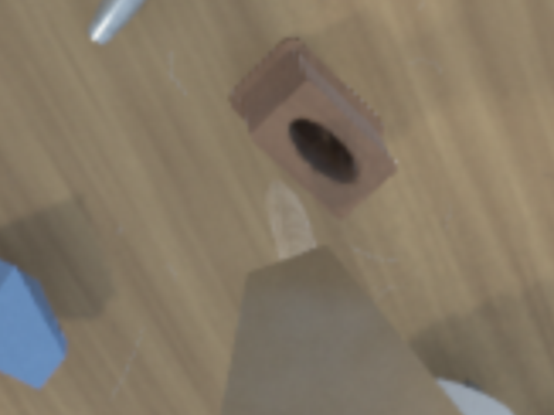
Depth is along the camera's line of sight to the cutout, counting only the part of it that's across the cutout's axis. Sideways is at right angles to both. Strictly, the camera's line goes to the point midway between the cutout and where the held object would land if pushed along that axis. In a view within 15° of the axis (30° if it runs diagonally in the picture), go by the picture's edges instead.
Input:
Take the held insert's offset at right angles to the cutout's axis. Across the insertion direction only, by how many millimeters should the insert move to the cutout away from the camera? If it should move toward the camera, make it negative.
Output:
-4 mm
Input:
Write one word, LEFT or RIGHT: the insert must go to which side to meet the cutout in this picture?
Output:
RIGHT
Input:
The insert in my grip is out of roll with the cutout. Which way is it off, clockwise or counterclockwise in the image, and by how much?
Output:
Clockwise, by 24°.
